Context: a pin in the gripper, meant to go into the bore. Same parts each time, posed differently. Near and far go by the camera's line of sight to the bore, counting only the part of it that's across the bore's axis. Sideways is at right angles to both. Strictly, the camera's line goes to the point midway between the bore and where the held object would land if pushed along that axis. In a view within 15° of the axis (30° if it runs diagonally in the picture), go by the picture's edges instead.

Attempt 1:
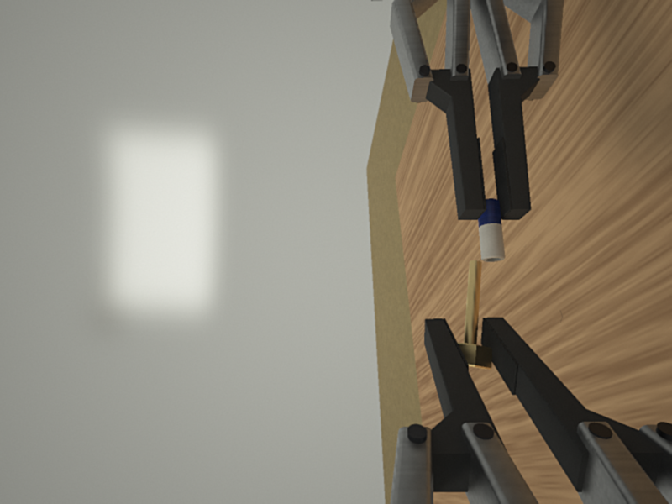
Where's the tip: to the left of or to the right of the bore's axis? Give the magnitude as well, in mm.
7 mm left
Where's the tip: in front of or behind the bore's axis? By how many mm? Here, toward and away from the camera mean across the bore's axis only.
0 mm

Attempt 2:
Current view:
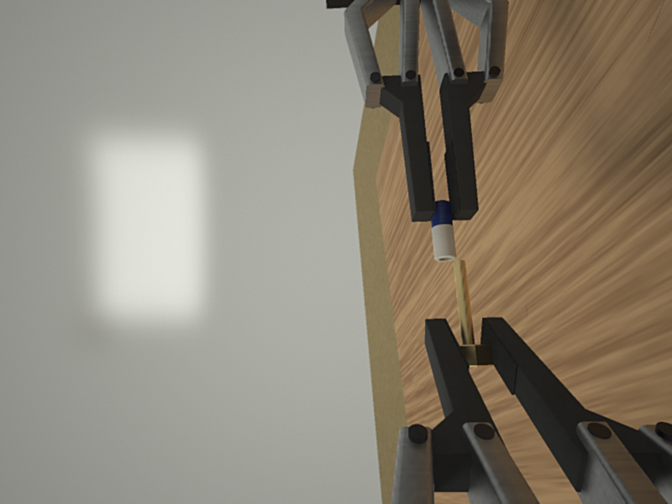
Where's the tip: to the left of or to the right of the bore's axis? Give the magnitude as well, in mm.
5 mm right
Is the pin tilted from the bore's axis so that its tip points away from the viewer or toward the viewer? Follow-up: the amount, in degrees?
0.0°

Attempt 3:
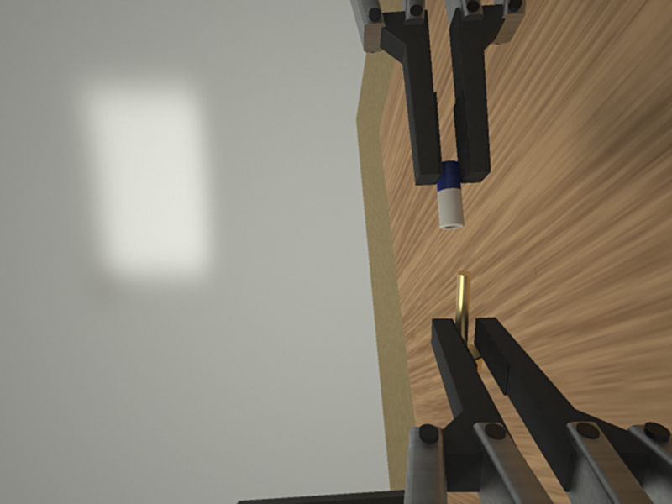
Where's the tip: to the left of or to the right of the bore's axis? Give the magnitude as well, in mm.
3 mm right
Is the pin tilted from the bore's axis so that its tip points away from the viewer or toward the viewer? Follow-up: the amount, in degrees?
27.2° toward

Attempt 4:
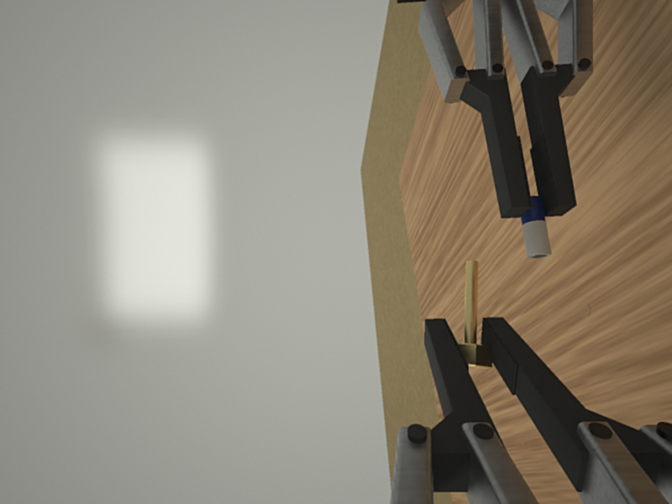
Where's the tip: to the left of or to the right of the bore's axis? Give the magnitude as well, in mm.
24 mm left

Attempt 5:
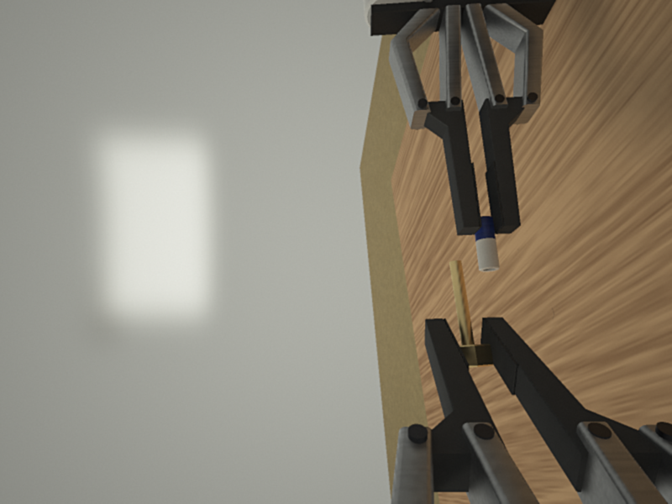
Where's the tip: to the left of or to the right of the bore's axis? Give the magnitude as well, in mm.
13 mm left
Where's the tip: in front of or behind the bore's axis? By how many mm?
24 mm in front

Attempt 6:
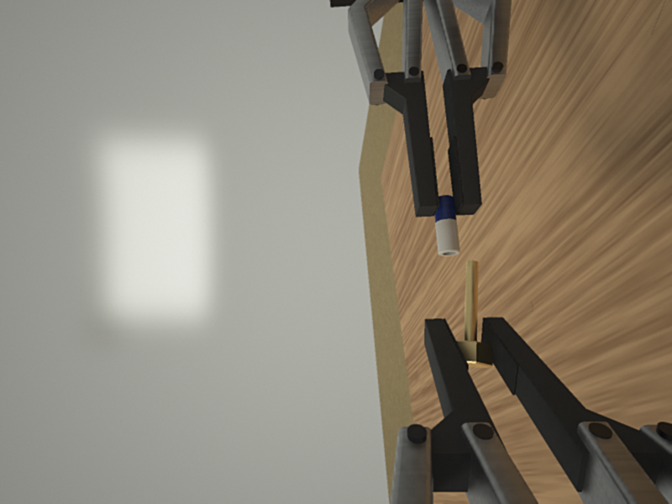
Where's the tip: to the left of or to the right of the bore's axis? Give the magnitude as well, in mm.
8 mm right
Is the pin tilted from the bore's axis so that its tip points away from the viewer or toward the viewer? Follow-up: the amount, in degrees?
7.0° away
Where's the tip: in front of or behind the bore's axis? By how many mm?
3 mm behind

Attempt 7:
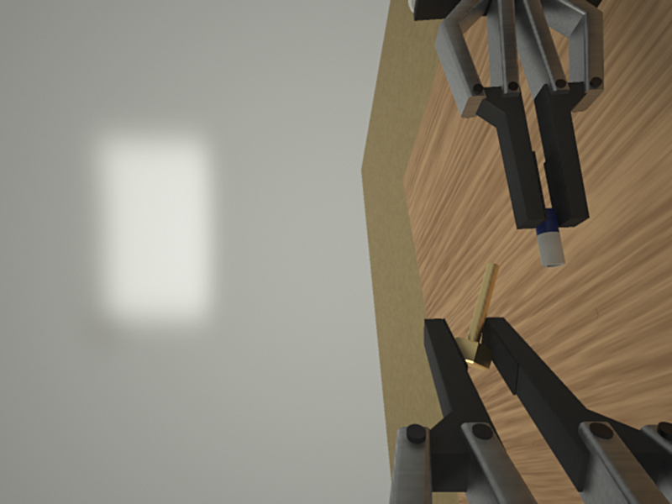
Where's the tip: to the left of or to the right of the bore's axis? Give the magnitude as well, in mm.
22 mm left
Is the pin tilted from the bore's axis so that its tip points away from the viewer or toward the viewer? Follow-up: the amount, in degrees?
10.7° away
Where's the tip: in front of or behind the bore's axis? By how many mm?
19 mm in front
